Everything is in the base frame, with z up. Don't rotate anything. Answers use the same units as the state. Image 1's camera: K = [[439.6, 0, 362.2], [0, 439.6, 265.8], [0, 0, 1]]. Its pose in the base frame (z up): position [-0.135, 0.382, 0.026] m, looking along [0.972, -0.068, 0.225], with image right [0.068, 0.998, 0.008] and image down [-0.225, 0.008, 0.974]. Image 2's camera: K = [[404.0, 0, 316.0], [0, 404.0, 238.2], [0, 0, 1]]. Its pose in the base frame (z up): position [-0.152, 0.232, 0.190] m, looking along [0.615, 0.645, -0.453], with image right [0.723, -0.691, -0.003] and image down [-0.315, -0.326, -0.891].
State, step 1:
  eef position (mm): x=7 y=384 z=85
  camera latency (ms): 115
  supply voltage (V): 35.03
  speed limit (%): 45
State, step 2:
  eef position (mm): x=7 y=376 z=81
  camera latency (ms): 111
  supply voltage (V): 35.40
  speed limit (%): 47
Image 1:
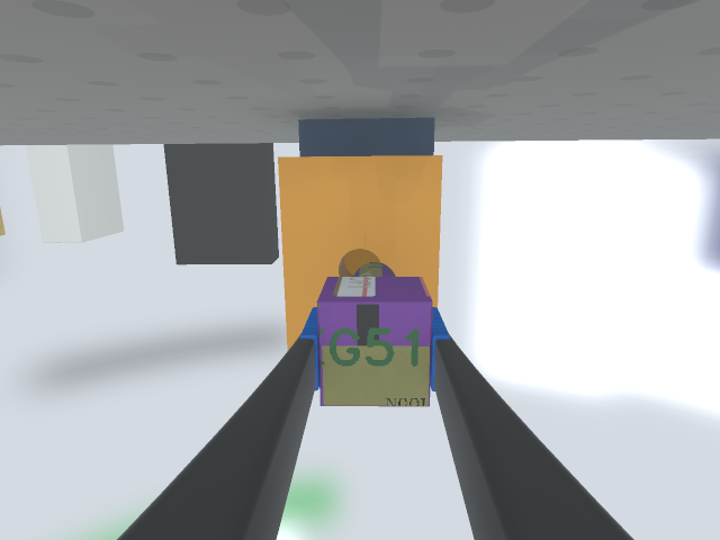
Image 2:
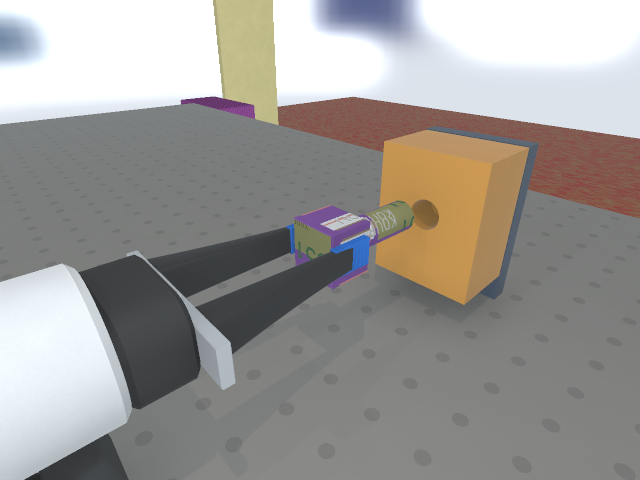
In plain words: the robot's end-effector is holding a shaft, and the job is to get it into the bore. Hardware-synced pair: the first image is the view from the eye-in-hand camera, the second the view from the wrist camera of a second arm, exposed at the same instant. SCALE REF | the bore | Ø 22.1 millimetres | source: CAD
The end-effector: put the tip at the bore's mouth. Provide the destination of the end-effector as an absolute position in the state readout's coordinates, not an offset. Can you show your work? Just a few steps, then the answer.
Now at x=7 y=376 z=81
Move by x=15 y=-8 z=-2
x: 7 + 15 = 22
y: 376 - 8 = 368
z: 81 - 2 = 79
Answer: x=22 y=368 z=79
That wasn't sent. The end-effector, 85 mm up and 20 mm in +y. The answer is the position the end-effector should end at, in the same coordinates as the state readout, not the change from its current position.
x=7 y=396 z=166
